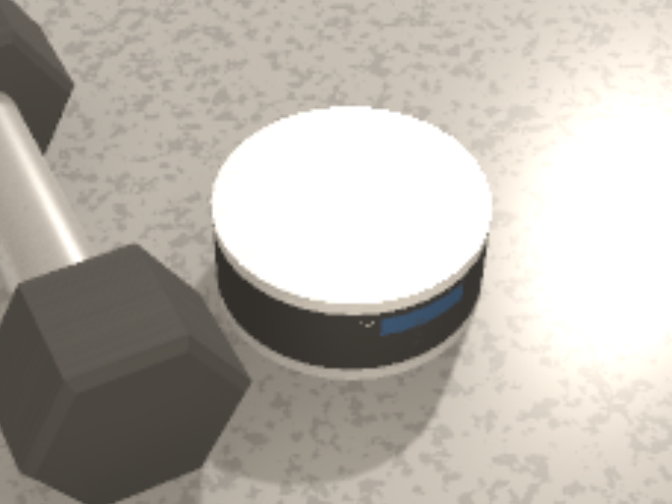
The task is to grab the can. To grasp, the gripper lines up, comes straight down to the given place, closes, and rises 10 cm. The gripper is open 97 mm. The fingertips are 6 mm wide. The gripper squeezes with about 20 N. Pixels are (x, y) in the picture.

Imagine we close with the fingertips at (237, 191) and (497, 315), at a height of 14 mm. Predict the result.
It's held firmly, and lifts cleanly.
